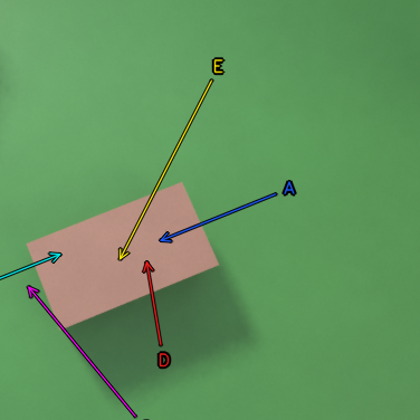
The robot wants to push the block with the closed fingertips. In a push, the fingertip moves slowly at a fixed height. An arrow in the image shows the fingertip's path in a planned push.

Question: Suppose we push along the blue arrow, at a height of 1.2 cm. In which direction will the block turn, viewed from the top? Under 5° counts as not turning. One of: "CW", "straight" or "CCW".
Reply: straight
